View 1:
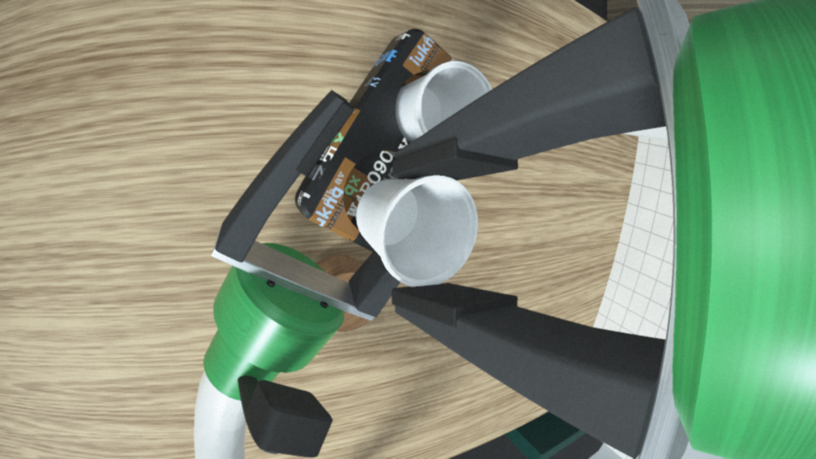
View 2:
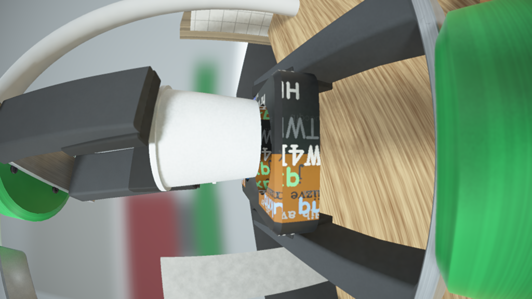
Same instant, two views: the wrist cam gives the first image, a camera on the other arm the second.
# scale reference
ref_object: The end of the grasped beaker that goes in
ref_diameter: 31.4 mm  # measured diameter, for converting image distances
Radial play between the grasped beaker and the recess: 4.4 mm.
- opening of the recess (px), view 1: (384, 194)
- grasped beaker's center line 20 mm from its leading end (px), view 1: (410, 223)
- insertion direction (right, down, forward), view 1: [-0.49, -0.24, 0.84]
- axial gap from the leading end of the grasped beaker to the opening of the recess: 4.3 mm
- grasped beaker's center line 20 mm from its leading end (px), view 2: (204, 138)
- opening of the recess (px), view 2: (260, 149)
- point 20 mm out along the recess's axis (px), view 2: (215, 149)
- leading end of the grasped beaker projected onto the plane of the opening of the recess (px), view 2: (264, 138)
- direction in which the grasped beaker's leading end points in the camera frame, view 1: [-0.49, -0.24, 0.84]
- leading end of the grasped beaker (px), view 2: (253, 138)
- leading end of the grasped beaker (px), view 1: (388, 213)
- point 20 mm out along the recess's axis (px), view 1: (405, 201)
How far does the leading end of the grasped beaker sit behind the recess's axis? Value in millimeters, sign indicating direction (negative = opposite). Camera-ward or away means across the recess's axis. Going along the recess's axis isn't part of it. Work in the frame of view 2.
-6.7
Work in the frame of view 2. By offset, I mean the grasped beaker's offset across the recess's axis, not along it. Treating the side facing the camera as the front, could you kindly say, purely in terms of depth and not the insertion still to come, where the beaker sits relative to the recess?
In front of it
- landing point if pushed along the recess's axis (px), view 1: (384, 211)
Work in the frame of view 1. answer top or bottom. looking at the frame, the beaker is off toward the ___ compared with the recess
bottom
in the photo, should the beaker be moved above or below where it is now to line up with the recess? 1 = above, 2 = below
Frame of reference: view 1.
1
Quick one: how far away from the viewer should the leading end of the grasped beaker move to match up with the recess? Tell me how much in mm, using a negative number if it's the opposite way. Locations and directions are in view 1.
-3.4
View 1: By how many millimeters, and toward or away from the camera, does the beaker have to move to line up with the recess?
3.4 mm toward the camera.
